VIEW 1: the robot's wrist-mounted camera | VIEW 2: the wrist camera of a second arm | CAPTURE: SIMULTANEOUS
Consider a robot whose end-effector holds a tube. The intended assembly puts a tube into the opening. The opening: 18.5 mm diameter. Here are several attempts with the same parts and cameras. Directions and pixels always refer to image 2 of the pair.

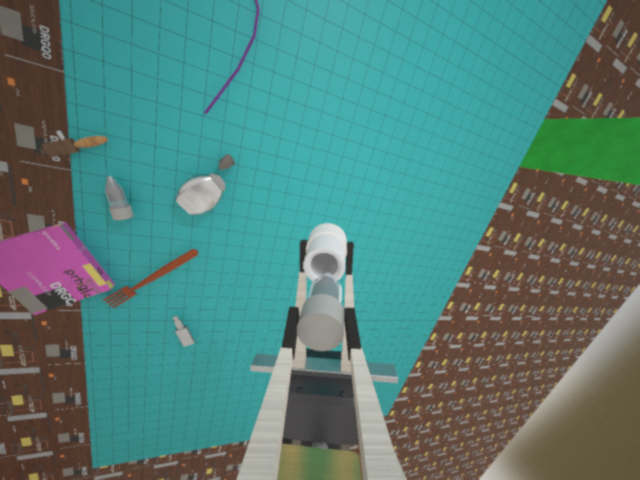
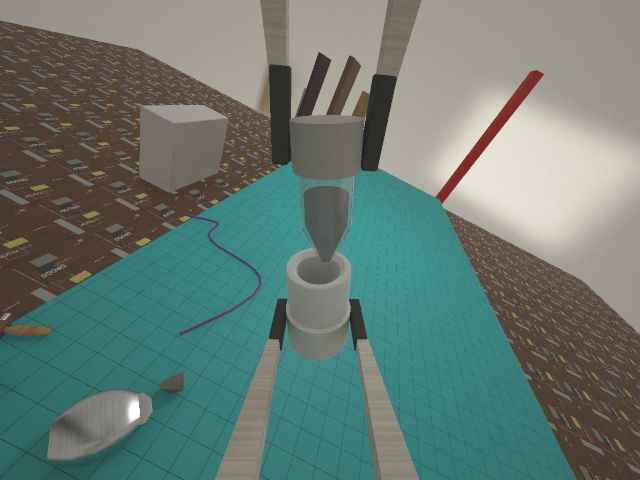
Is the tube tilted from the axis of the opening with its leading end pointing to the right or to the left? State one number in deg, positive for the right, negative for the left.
1

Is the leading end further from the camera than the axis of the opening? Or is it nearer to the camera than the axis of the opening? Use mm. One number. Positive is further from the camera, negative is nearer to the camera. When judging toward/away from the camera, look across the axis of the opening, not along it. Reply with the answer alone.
-3

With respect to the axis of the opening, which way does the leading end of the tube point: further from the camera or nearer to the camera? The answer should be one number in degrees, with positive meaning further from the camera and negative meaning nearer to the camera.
-1

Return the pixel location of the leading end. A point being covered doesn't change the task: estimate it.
(326, 261)

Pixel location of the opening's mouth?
(318, 265)

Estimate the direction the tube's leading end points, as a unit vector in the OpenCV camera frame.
[0.01, 0.85, 0.53]

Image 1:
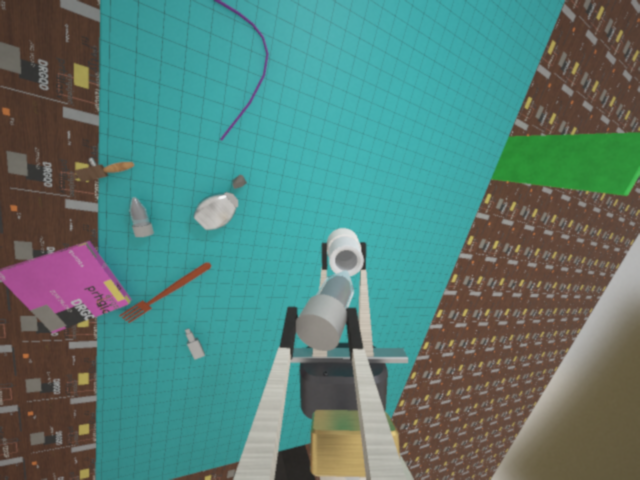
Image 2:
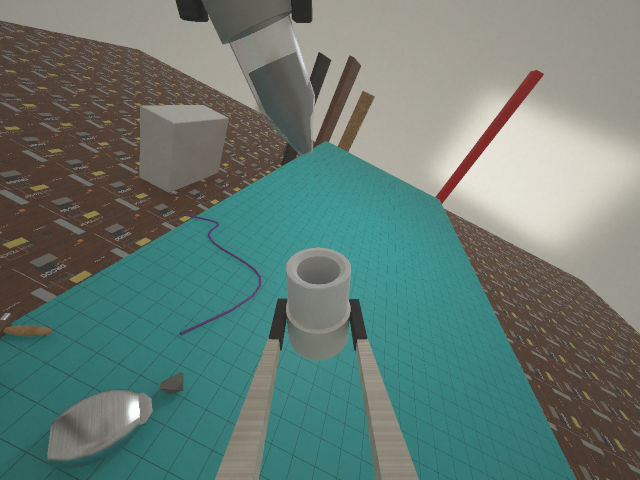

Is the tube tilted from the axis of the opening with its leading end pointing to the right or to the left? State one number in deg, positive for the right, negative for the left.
20

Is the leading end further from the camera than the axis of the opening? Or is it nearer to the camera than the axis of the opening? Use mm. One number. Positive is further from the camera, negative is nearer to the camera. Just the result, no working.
11

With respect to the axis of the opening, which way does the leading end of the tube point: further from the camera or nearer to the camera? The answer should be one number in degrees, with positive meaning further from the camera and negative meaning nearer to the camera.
7

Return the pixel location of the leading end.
(306, 153)

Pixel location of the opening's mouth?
(318, 265)

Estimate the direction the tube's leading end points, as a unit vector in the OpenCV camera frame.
[0.33, 0.72, 0.61]

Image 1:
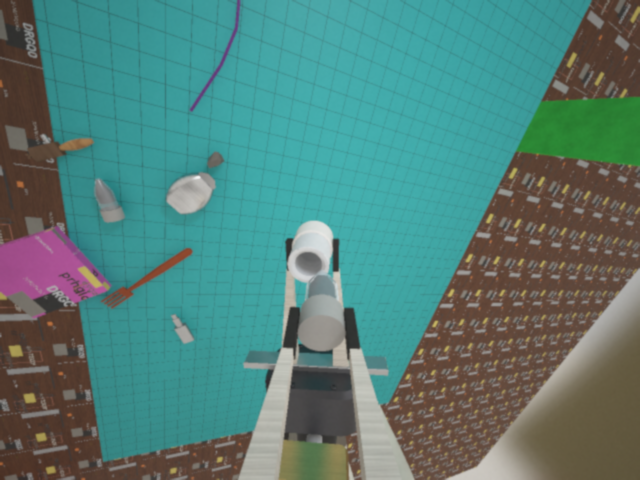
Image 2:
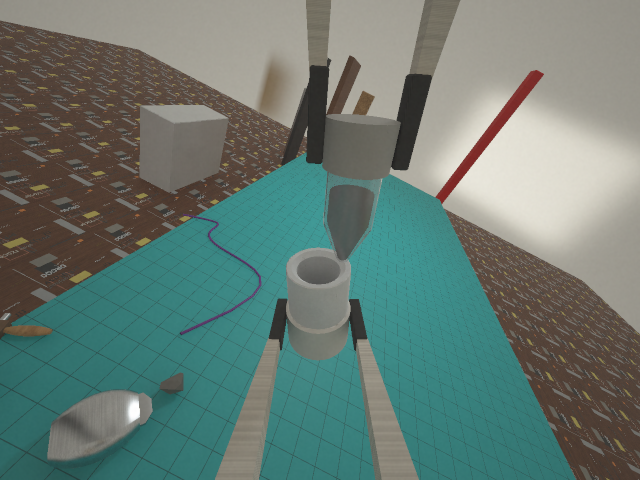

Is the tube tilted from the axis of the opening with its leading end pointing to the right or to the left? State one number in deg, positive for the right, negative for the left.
-3

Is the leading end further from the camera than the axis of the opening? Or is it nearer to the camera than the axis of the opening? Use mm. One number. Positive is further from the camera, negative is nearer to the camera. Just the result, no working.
-2

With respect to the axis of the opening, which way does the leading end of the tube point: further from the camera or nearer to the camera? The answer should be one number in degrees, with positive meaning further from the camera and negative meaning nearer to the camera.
0

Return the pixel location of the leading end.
(342, 259)

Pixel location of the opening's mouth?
(318, 265)

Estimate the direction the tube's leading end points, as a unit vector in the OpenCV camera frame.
[-0.07, 0.84, 0.54]

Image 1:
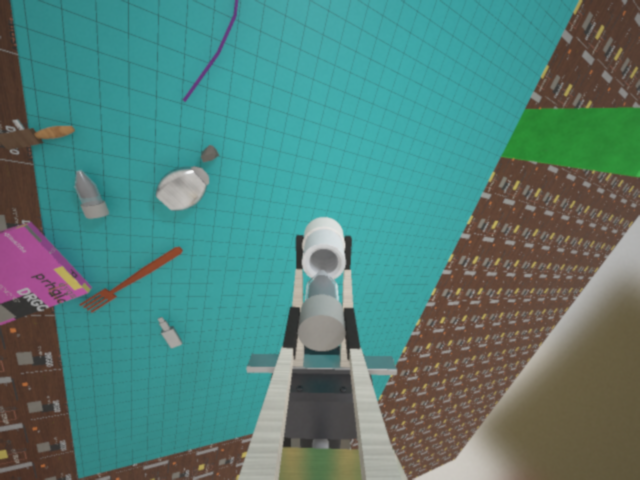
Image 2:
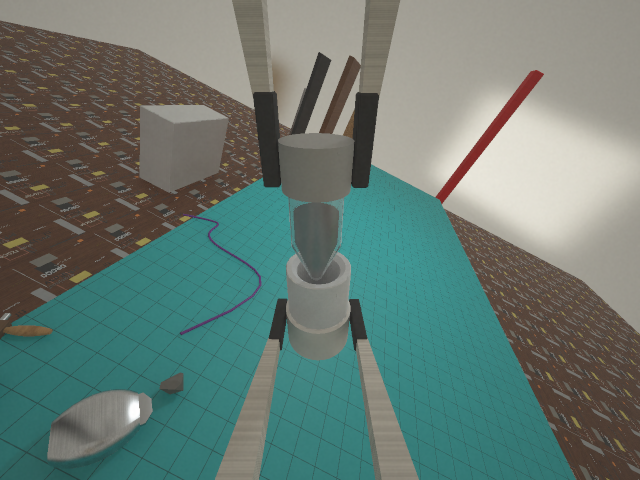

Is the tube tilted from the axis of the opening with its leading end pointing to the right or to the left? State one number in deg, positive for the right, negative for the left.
0

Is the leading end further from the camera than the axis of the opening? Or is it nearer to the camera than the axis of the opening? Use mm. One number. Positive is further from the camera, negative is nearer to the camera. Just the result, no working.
-7

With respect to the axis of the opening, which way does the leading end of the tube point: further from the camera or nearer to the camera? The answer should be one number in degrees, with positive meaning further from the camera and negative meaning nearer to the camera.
0

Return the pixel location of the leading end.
(316, 276)

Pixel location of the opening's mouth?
(318, 265)

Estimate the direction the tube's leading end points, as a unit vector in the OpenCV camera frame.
[-0.01, 0.84, 0.54]

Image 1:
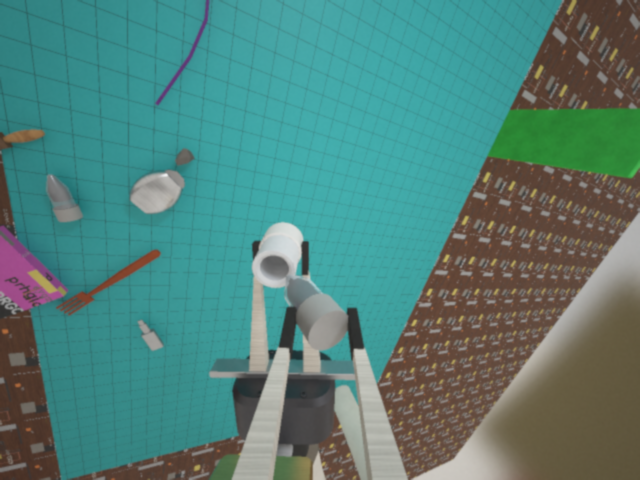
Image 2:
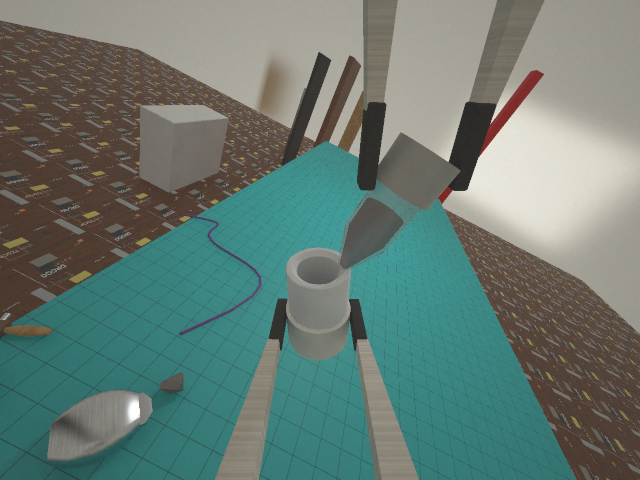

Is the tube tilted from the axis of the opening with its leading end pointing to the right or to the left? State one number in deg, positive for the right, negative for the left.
-28

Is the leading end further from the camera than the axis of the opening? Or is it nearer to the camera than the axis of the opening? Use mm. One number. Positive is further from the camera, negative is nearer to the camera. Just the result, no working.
-3

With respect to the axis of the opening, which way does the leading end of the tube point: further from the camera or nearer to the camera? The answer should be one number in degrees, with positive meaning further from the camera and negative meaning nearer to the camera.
-3

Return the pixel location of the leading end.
(342, 266)

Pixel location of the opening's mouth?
(318, 265)

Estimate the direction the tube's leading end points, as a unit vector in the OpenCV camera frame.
[-0.48, 0.75, 0.46]
